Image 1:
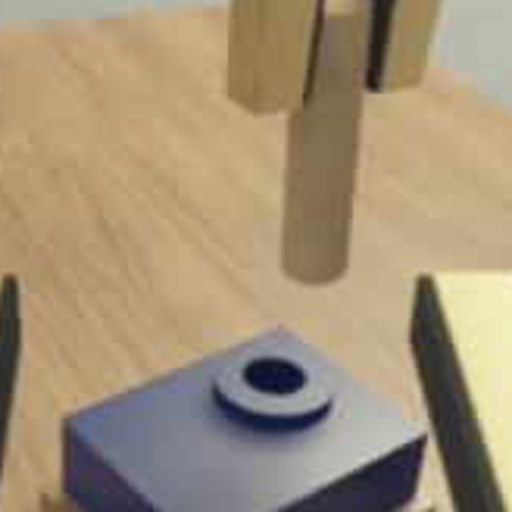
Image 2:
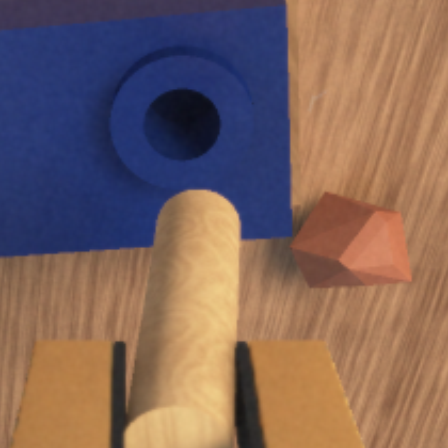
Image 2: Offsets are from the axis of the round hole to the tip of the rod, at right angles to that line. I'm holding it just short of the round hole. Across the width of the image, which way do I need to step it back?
To the left.

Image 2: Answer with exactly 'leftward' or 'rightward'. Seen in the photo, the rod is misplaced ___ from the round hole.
rightward

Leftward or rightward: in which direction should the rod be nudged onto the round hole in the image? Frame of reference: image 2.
Leftward

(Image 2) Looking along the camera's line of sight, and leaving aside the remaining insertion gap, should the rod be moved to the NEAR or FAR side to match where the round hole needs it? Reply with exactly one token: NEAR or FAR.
NEAR

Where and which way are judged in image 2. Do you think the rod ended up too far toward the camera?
No

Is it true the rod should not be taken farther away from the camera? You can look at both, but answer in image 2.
Yes

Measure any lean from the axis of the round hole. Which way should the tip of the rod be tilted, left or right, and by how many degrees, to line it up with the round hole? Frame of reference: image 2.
Left, 3 degrees
